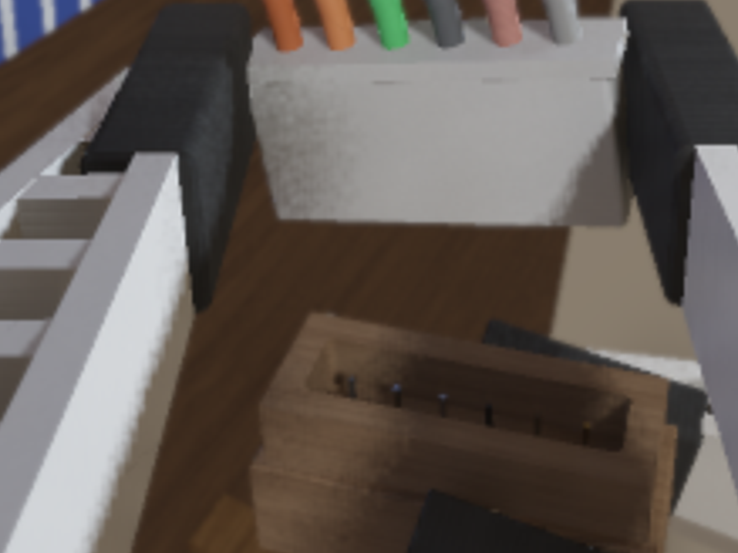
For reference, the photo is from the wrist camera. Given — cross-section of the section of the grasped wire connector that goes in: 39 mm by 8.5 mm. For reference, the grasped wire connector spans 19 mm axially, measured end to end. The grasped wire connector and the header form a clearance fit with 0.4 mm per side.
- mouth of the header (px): x=465, y=392
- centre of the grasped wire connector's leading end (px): x=452, y=201
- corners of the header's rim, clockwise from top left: x=328, y=337, x=632, y=395, x=621, y=454, x=301, y=388
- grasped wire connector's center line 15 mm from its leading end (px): x=430, y=80
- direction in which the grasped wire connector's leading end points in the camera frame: [0.16, 0.91, 0.37]
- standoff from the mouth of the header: 31.0 mm
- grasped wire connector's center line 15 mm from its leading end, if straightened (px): x=450, y=82
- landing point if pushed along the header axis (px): x=457, y=413
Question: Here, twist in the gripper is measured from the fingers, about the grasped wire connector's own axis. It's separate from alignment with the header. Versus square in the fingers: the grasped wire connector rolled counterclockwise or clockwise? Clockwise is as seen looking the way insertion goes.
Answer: clockwise
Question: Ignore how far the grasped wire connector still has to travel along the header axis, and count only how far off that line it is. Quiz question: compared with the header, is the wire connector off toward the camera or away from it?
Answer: Toward it
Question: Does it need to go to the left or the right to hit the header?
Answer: right
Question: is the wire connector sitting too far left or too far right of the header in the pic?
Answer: too far left
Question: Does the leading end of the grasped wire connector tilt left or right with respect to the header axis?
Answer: right
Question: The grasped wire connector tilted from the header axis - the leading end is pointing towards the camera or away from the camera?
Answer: towards
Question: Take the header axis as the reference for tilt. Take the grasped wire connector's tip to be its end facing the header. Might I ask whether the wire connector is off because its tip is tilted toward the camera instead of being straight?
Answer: Yes
